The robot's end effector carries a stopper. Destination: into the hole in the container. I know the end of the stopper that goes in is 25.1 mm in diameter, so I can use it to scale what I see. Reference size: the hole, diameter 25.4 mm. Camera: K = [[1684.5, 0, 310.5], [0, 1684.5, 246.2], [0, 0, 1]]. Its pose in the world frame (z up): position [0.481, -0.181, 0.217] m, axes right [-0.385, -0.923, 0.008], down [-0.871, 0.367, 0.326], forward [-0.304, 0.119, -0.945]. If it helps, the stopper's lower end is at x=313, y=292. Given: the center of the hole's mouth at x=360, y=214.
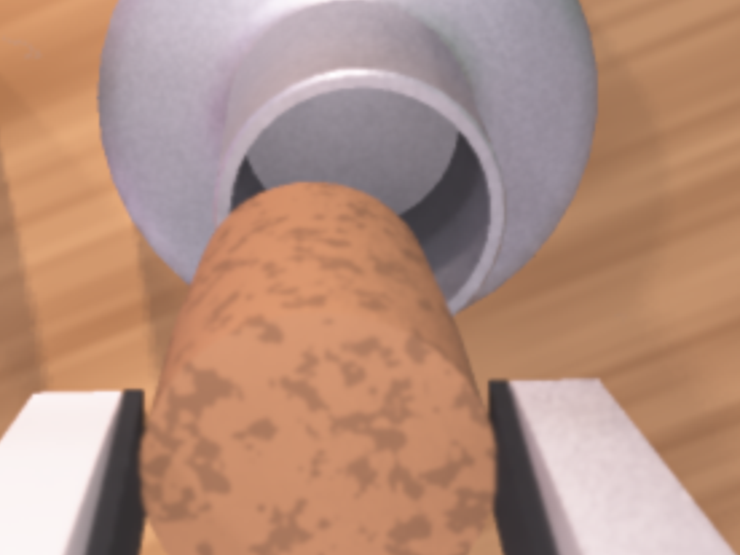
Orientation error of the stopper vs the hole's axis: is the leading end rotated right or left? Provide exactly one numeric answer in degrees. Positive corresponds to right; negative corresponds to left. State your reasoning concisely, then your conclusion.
Leading end at x=313, y=292
30 mm back along its center line: x=317, y=445
If it were straight, that would be at x=316, y=429
The difference has a component of 0.1 px left
At about 12.99 px/mm, that's 0.1 / 12.99 = 0.0 mm
Its rear end leans asin(0.0 / 30) = 0° that way
Answer: 0
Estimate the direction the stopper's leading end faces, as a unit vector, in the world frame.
[0.04, -0.02, -1.00]
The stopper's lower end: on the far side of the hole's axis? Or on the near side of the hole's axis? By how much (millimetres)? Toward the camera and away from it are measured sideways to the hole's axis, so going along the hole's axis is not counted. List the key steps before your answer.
Leading end at x=313, y=292, hole at x=360, y=214
Gap along the axis ≈ 8.0 mm
Pushed straight in, it lands at x=312, y=263
Its miss has a component of 45.5 px to the far side
Scale that way ≈ 9.69 px/mm
Offset = 45.5 / 9.69 = 4.7 mm
Answer: 4.7 mm to the far side
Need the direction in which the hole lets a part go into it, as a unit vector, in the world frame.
[0.00, 0.00, -1.00]
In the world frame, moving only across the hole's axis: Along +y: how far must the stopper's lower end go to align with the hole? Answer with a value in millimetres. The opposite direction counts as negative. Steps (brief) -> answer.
Move right ≈ 5.0 mm, along [-0.32, -0.95, 0.00]
Move to the far side ≈ -4.7 mm, along [-0.95, 0.32, 0.00]
y: 5.0 × -0.95 + -4.7 × 0.32 = -6.3 mm
Answer: -6.3
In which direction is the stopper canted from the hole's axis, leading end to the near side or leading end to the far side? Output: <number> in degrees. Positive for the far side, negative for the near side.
-3
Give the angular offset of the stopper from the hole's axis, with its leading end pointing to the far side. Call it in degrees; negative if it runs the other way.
-3
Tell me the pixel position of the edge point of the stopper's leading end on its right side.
x=429, y=284
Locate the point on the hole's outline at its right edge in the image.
x=490, y=205
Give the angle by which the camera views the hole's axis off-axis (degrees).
18
